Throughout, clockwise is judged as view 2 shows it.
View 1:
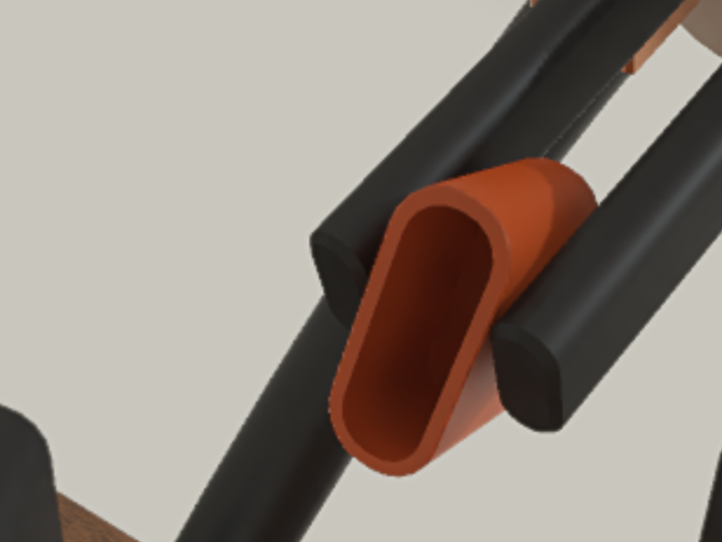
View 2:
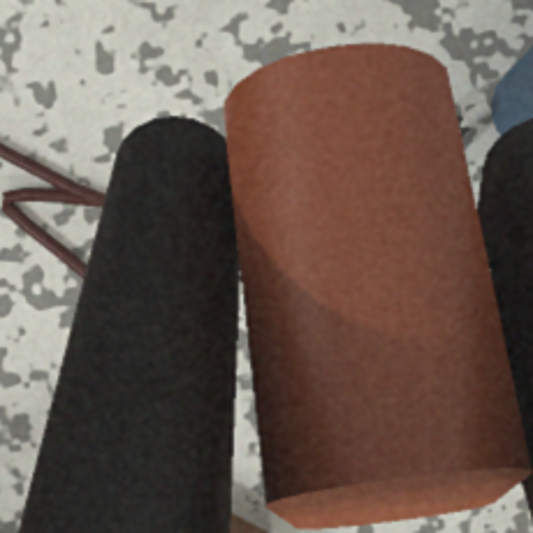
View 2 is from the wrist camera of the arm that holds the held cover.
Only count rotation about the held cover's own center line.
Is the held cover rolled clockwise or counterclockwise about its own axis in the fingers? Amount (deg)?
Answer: 6° counterclockwise
